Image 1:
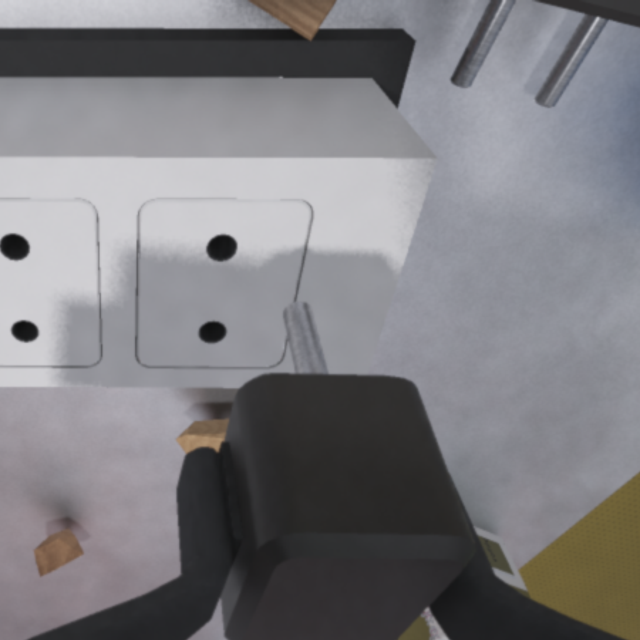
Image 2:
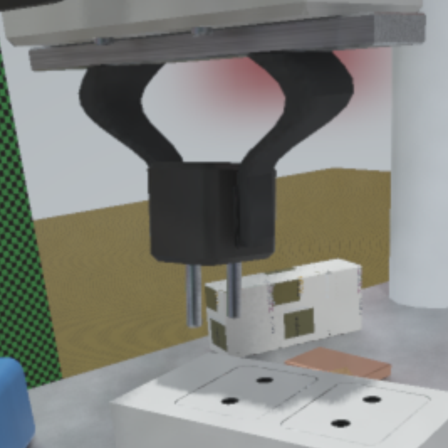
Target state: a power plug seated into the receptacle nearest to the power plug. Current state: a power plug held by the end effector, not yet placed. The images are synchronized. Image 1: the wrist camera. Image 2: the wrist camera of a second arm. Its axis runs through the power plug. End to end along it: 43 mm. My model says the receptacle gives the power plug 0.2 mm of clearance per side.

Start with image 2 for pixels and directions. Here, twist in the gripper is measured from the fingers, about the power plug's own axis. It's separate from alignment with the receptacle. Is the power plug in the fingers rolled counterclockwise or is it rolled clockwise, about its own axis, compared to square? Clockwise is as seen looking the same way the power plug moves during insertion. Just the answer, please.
counterclockwise
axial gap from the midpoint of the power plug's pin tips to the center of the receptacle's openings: 20.8 mm
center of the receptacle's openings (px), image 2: (247, 390)
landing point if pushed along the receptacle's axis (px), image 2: (220, 388)
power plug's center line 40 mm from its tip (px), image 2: (213, 175)
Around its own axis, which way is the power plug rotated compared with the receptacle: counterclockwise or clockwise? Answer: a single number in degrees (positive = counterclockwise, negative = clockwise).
-2
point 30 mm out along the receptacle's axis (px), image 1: (235, 401)
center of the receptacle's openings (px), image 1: (216, 292)
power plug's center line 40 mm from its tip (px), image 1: (332, 587)
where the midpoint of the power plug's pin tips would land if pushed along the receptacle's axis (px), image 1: (264, 282)
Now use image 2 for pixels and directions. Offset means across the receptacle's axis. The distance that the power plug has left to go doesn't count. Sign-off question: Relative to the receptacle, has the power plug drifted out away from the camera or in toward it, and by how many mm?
Out away from the camera, 3.3 mm
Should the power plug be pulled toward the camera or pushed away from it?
pulled
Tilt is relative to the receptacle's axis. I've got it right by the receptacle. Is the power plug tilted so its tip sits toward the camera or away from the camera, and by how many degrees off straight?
Tip toward the camera, 6°
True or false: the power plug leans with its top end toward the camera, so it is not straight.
False
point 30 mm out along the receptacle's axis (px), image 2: (241, 291)
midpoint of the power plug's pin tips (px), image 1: (283, 352)
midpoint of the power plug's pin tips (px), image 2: (214, 322)
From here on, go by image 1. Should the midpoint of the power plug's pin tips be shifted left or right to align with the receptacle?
left
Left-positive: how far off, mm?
-9.0 mm
